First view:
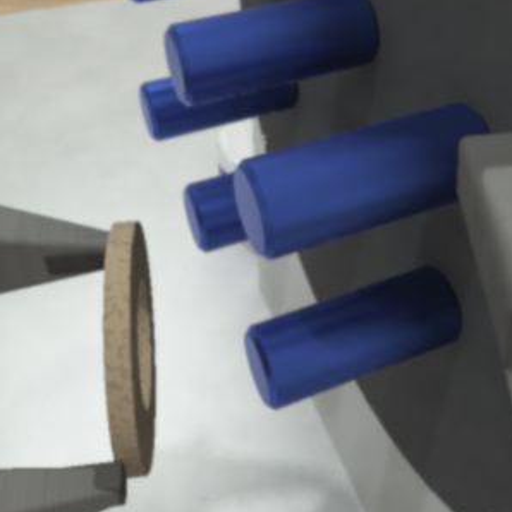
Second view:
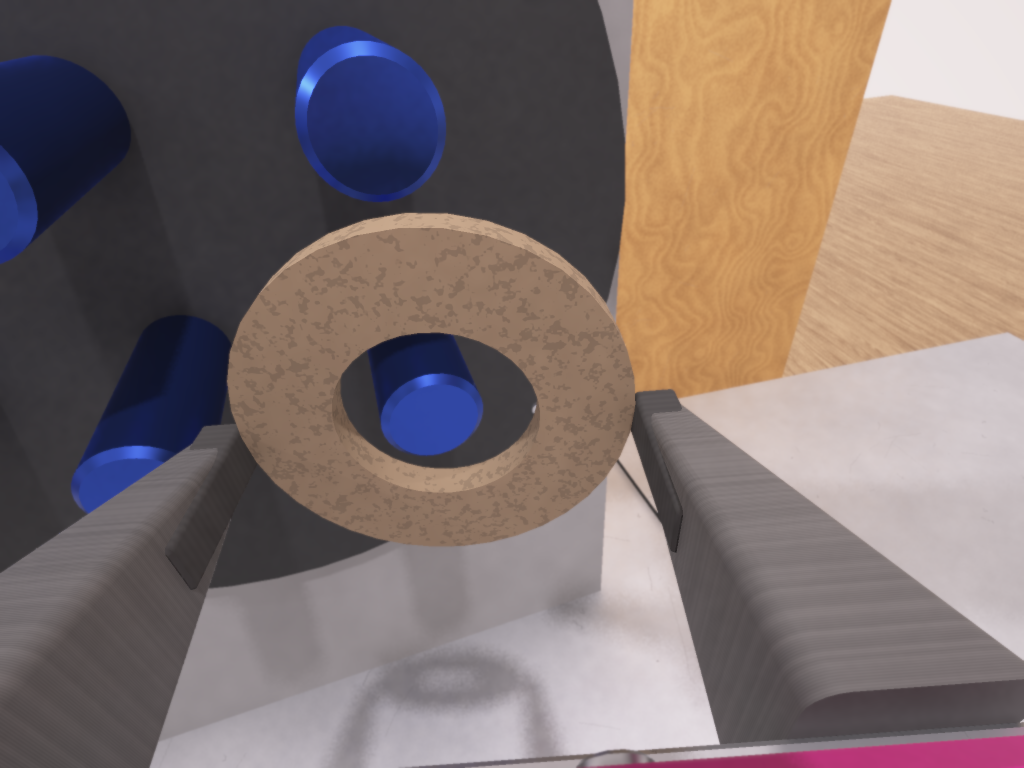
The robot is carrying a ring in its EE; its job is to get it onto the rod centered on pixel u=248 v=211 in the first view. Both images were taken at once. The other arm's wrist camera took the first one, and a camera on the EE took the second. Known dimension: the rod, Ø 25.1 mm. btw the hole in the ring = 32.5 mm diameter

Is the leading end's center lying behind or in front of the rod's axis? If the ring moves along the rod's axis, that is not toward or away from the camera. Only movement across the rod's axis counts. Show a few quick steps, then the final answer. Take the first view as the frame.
Leading end at (144, 342), rod at (248, 211)
Gap along the axis ≈ 29.2 mm
Pushed straight on, it lands at (252, 306)
Its miss has a component of 22.4 px away from the viewer
Scale that way ≈ 0.8 px/mm
Offset = 22.4 / 0.8 = 28.0 mm
Final answer: Behind
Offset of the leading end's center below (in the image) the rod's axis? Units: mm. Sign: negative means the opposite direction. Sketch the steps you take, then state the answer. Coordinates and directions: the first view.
Leading end at (144, 342), rod at (248, 211)
Gap along the axis ≈ 29.2 mm
Pushed straight on, it lands at (252, 306)
Its miss has a component of 91.8 px toward the bottom of the picture
Scale that way ≈ 3.99 px/mm
Offset = 91.8 / 3.99 = 23.0 mm
Final answer: +23.0
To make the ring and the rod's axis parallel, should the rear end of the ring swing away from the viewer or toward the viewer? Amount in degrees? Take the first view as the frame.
9 degrees toward
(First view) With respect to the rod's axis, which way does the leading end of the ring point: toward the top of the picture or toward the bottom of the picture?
Down
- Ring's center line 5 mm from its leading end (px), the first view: (124, 344)
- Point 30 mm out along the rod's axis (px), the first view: (122, 248)
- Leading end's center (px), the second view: (440, 398)
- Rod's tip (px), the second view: (375, 129)
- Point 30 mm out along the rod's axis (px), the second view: (400, 175)
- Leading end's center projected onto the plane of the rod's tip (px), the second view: (412, 318)
